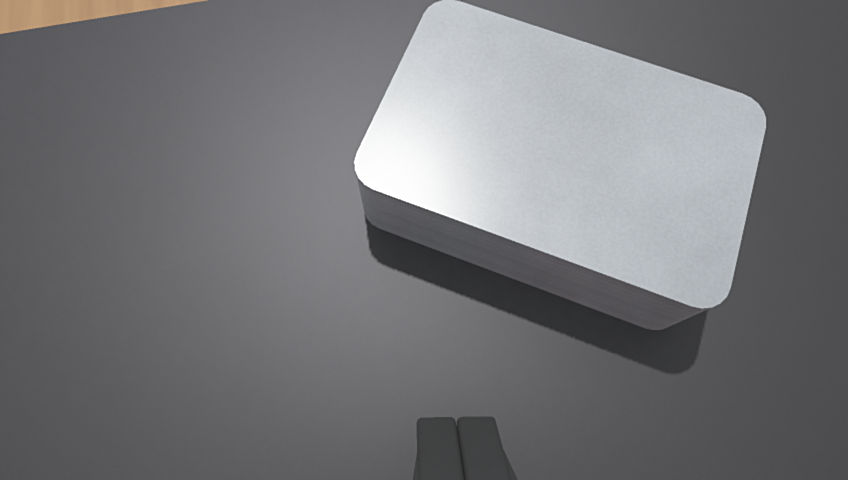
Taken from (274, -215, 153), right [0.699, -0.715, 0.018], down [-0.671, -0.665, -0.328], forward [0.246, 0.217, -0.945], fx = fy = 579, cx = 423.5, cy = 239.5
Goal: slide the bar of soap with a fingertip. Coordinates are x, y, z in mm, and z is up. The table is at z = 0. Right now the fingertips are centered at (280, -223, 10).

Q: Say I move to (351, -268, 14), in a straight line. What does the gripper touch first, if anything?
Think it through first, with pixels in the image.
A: Path of the gripper's tip: (455, 442) to (793, 358)
Height above the table: 10 mm to 14 mm
Nothing is in the way.
Answer: Nothing
